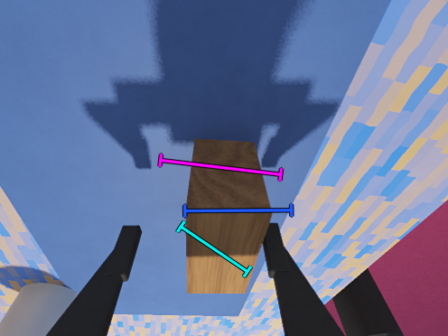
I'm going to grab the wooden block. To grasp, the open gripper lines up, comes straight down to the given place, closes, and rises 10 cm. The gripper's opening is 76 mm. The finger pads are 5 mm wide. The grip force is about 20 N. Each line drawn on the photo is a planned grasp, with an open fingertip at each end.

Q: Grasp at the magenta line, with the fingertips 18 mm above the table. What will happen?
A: It's held firmly, and lifts cleanly.
